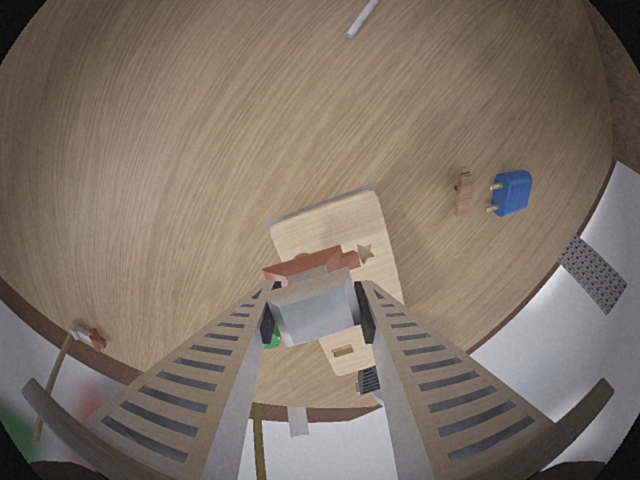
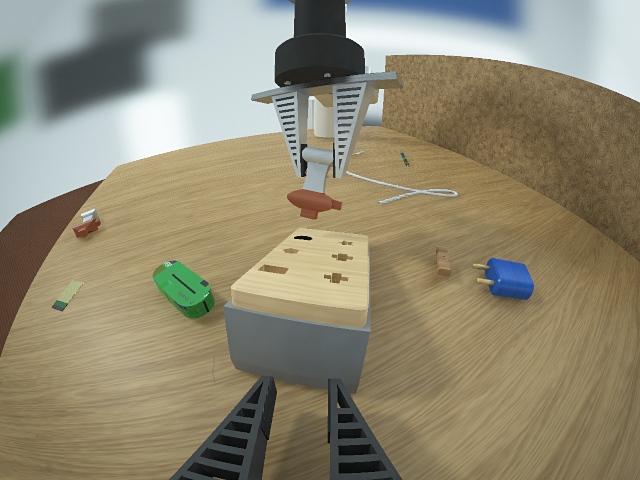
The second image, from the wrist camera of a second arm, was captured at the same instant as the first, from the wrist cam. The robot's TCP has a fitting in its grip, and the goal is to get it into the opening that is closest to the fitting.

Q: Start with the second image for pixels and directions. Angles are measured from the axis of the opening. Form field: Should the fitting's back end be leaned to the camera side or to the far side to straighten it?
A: The back end should be leaned 3° to the camera side.
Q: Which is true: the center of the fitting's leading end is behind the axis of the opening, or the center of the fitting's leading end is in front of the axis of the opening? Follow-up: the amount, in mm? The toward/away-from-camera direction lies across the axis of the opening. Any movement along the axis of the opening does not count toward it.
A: 10.1 mm behind
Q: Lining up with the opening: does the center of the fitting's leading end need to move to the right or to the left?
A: left
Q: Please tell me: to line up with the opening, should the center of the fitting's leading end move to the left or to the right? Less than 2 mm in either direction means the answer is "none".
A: left
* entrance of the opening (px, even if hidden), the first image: (309, 272)
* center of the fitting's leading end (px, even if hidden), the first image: (304, 265)
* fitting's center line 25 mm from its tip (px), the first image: (308, 281)
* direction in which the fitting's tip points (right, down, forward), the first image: [-0.12, -0.16, 0.98]
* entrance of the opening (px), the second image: (303, 238)
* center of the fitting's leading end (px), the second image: (308, 217)
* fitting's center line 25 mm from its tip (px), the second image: (314, 187)
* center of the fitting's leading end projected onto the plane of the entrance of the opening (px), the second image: (307, 235)
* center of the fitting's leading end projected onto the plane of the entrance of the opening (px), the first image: (304, 256)
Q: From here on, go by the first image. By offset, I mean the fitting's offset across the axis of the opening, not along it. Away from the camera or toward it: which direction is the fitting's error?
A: Toward the camera.
